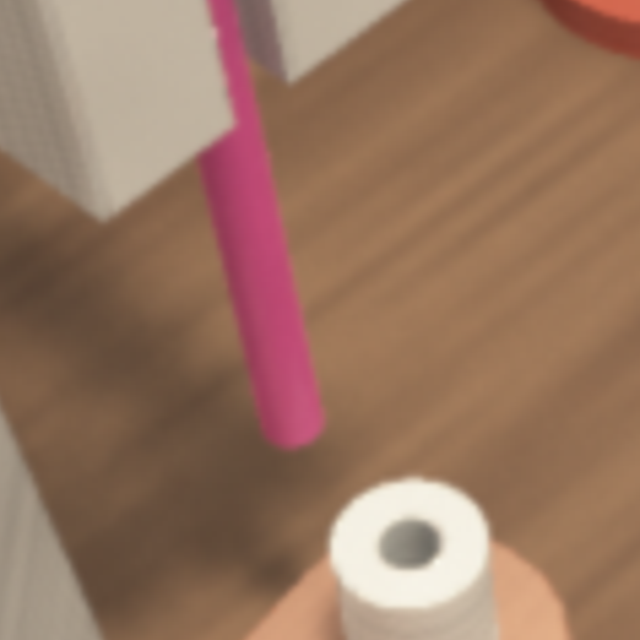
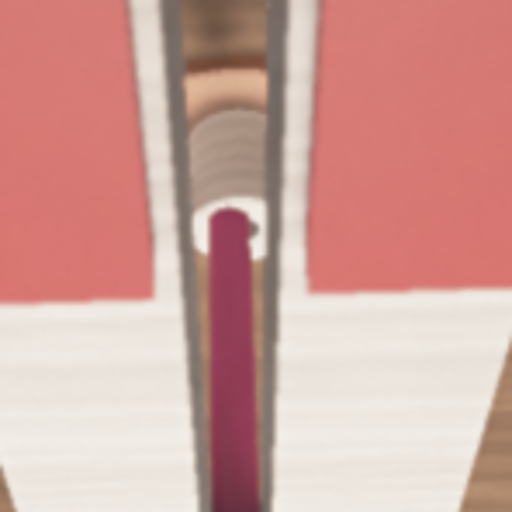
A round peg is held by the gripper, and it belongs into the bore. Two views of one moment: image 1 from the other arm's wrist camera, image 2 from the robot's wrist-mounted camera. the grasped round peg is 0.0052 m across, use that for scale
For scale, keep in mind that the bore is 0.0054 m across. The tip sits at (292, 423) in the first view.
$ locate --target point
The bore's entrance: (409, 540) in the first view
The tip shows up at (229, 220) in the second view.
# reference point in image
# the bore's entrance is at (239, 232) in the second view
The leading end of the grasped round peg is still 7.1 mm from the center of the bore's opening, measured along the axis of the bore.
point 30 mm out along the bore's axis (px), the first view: (374, 300)
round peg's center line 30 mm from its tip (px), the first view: (231, 155)
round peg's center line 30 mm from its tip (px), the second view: (233, 437)
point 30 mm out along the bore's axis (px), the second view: (243, 436)
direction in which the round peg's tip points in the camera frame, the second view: [0.02, -0.86, 0.51]
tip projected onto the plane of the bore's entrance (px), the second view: (228, 174)
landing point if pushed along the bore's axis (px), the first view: (303, 475)
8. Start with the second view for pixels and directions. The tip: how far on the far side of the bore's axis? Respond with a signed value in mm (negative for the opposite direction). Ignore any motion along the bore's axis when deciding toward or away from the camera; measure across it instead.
-11.5
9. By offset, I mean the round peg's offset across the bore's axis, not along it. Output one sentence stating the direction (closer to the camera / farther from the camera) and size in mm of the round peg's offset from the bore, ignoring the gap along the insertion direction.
The round peg is 11.5 mm closer to the camera.
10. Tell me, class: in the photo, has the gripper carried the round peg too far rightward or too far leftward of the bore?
It has carried it too far leftward.
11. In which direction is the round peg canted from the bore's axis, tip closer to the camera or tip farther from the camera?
farther
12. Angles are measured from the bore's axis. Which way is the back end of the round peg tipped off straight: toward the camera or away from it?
The back end is tipped toward the camera.
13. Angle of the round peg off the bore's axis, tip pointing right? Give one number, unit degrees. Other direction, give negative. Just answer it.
0
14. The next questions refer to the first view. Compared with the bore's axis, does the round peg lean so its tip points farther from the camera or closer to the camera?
closer
